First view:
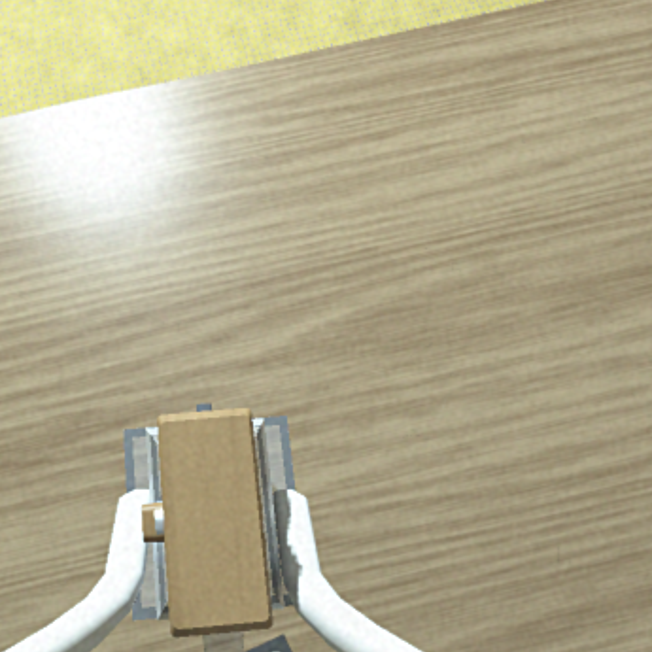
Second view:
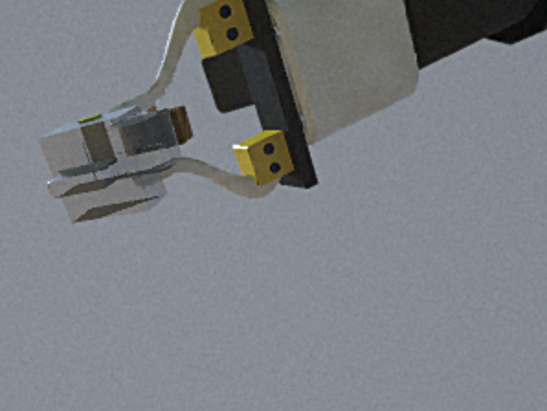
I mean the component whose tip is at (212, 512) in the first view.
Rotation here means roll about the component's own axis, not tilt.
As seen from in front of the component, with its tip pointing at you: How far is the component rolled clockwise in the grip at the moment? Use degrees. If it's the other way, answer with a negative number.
5
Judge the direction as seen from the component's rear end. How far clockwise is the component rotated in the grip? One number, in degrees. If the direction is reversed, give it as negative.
-5
